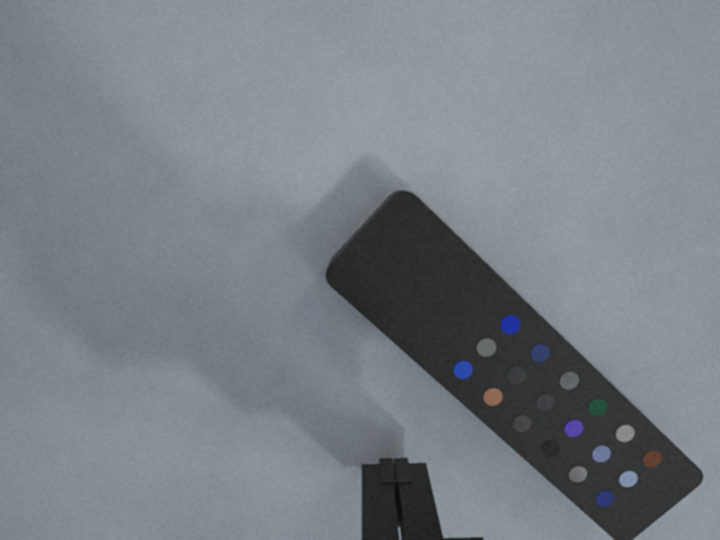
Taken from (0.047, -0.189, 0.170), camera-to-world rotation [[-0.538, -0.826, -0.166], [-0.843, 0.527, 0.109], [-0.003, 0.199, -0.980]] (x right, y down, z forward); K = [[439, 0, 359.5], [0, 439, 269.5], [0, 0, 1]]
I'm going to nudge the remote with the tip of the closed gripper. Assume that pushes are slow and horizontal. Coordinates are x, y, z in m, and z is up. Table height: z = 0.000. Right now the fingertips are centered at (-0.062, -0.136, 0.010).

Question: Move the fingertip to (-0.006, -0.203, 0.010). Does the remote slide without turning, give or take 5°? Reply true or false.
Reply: false

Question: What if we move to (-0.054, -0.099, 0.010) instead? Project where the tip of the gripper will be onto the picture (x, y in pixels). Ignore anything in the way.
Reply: (310, 506)

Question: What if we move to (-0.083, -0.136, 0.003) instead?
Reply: (418, 504)
